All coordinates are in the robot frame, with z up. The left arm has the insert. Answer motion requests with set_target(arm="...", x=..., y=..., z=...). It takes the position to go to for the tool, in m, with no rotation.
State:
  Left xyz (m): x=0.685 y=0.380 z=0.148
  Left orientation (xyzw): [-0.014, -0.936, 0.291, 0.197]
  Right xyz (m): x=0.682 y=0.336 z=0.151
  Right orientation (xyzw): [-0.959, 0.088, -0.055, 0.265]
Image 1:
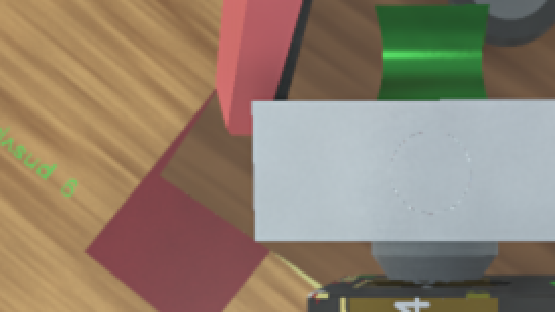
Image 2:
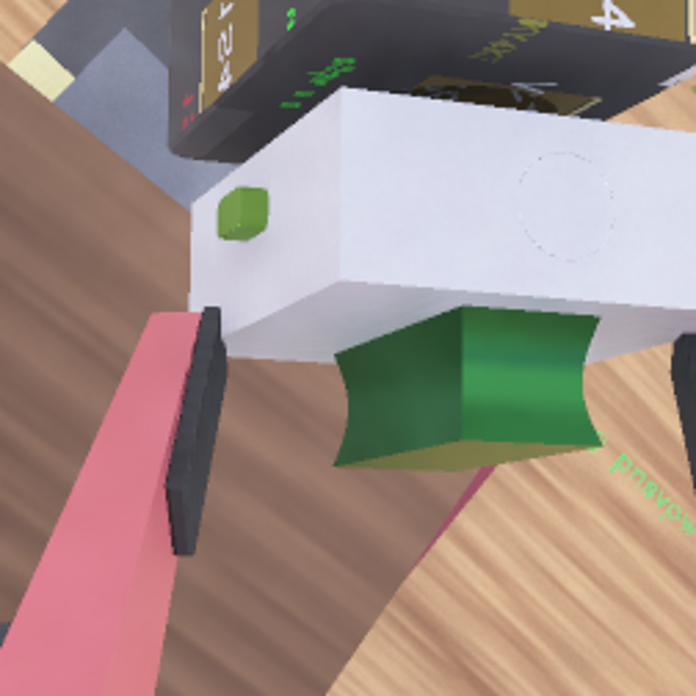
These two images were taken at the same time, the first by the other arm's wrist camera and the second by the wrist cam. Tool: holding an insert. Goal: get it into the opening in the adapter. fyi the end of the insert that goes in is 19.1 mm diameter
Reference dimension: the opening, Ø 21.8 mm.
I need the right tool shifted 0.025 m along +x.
set_target(arm="right", x=0.707, y=0.336, z=0.151)
